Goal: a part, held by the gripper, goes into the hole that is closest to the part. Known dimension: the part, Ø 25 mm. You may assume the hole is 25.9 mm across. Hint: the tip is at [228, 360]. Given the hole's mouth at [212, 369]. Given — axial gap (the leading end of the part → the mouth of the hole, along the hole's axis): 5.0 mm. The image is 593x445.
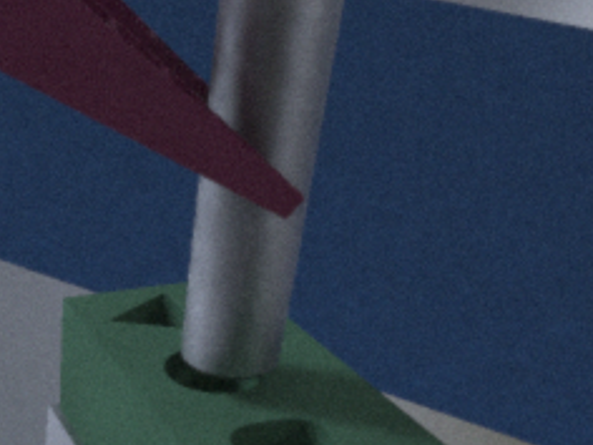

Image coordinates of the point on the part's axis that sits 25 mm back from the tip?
[242, 268]

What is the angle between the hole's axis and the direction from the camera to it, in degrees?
62

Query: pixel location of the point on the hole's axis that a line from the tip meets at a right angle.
[215, 352]

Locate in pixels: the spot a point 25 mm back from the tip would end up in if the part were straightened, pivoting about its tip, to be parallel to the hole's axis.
[242, 268]

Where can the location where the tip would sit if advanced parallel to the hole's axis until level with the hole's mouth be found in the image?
[226, 377]

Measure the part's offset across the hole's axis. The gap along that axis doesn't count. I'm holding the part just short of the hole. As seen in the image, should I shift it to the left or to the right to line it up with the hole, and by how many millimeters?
To the left, 3.7 mm

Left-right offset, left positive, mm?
-3.7 mm

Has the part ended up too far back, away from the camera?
No

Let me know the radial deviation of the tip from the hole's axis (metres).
0.0051
